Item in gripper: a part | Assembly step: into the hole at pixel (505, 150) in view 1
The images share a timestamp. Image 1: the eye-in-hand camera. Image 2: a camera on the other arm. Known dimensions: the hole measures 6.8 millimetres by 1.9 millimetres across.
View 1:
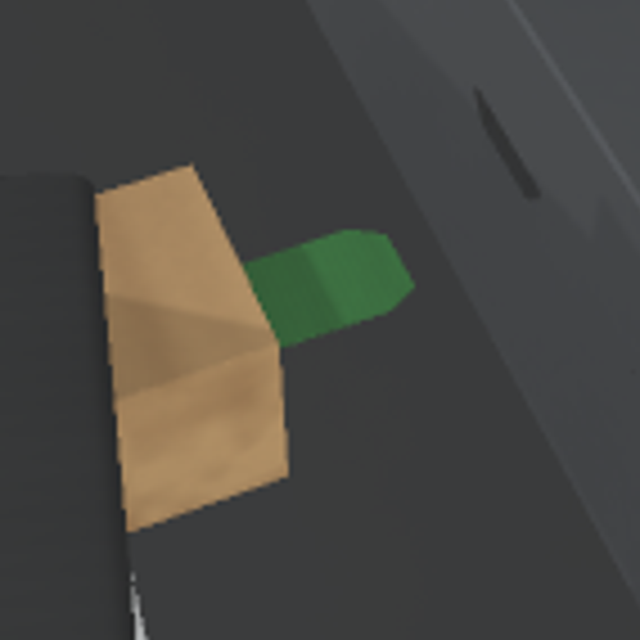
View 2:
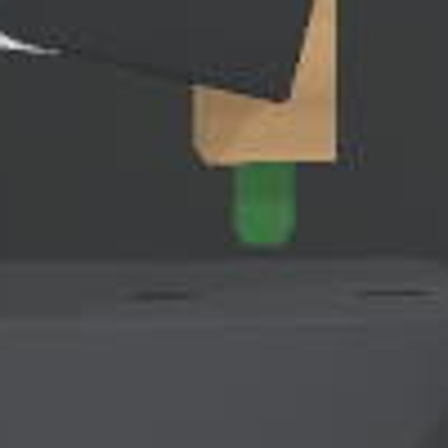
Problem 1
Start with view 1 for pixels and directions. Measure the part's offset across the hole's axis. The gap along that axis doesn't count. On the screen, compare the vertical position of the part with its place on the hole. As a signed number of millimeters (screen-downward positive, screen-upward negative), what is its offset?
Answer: +4 mm

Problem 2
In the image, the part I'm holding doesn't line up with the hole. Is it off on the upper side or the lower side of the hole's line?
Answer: lower

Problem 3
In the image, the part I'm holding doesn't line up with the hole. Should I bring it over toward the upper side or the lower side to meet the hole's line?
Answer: upper

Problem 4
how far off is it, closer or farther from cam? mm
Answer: farther, 24 mm

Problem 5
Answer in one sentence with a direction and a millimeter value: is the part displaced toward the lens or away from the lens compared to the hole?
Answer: It is displaced 24 mm away from the lens.

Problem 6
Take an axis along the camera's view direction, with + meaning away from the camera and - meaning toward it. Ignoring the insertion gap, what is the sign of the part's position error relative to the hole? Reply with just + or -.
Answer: +
